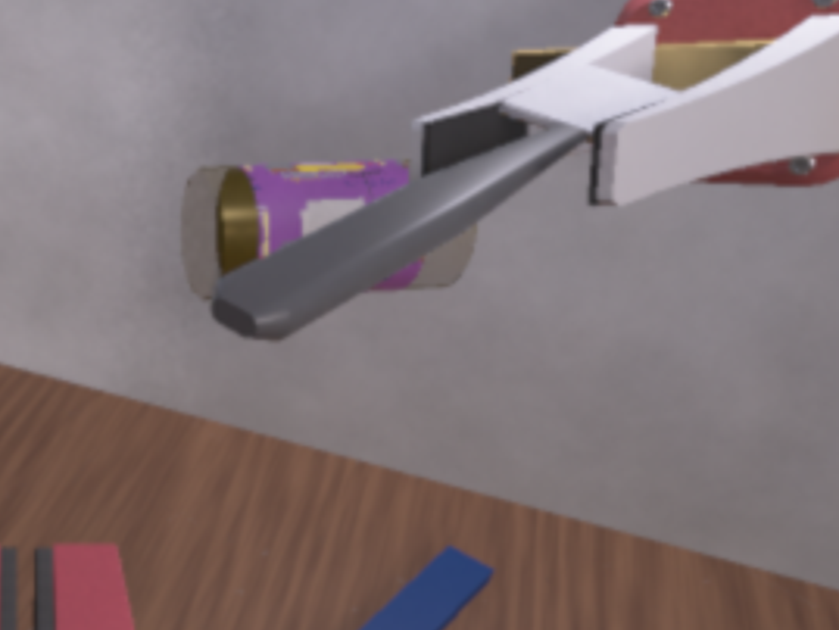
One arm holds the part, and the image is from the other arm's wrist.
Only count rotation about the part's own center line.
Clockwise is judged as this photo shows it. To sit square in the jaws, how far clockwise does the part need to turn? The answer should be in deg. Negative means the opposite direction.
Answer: -19.0
